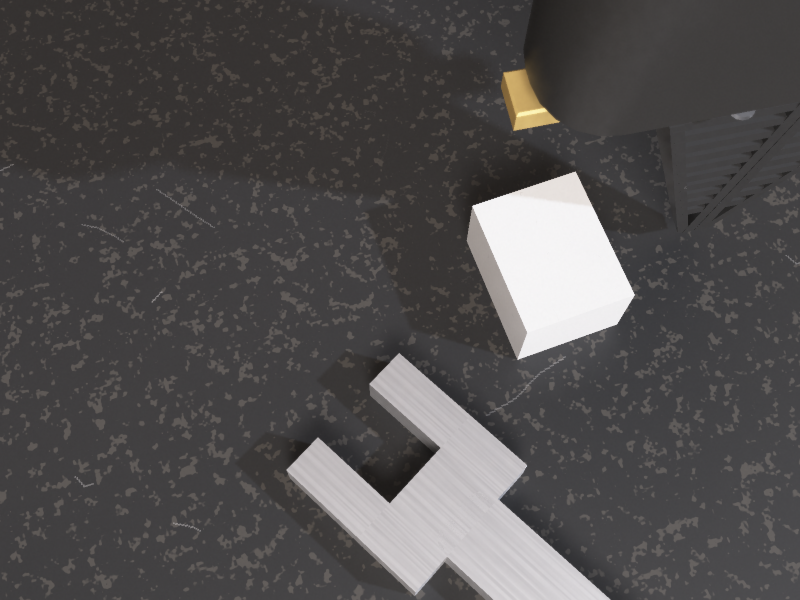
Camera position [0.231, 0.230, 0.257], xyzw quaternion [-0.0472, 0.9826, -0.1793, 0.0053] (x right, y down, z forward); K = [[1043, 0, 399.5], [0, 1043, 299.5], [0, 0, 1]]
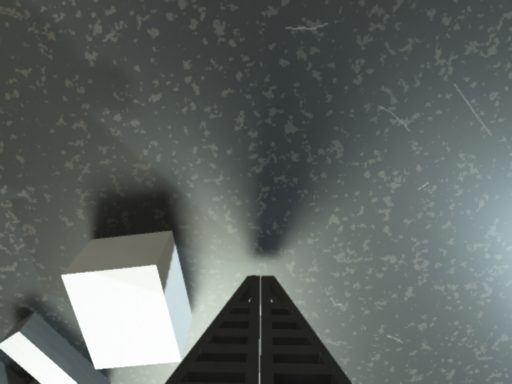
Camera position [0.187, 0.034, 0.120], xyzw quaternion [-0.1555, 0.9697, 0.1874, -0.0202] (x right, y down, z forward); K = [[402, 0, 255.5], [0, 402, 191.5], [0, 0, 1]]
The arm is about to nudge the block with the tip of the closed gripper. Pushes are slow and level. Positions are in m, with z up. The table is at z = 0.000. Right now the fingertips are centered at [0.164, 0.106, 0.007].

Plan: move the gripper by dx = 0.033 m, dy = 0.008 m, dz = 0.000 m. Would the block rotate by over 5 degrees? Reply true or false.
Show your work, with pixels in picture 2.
The push goes from [260, 280] to [159, 272].
In picture 2, it goes mostly left.
The center of mass is at [134, 298]. Projected to the push's height, it's at [137, 291].
The push's line passes above the center of mass.
Pushing left, above the center of mass, turns it counterclockwise.
Answer: true
